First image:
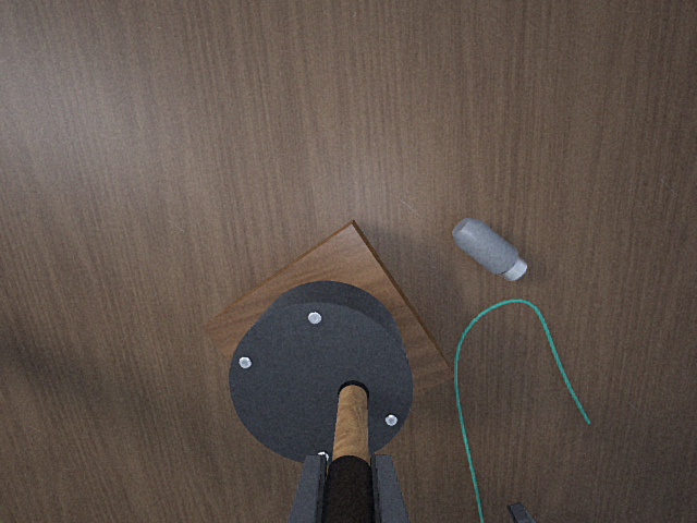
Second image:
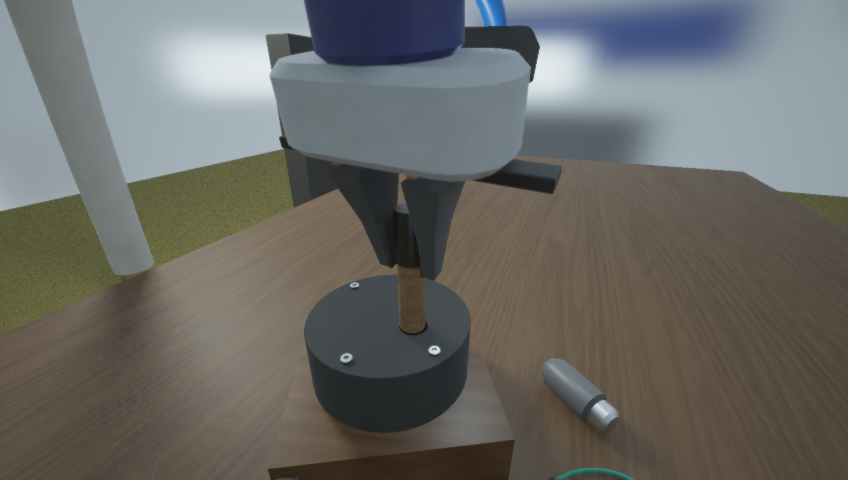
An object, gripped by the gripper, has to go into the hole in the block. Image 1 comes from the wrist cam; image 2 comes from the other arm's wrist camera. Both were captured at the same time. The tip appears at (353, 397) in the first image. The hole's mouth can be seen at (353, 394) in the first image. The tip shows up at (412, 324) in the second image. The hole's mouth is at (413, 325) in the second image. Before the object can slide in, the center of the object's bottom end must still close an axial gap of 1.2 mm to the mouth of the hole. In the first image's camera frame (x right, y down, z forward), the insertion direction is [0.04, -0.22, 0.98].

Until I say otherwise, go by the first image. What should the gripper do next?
Shift the object 0.9 mm closer to the camera. Then push it straight in.
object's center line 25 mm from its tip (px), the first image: (351, 437)
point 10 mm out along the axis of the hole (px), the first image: (353, 408)
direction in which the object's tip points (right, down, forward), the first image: [0.04, -0.21, 0.98]
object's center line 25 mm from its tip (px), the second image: (411, 287)
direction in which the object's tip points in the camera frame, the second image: [0.00, 0.91, 0.41]
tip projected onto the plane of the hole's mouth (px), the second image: (412, 326)
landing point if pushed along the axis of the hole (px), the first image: (353, 395)

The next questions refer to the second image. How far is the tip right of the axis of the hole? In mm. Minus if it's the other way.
-0.6
